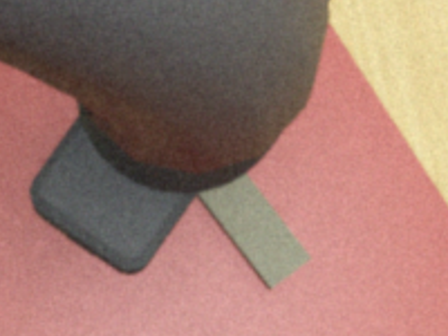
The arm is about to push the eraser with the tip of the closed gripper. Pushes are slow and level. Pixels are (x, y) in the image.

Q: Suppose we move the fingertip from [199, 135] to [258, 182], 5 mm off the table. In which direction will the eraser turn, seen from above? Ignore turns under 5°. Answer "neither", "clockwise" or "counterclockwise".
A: clockwise
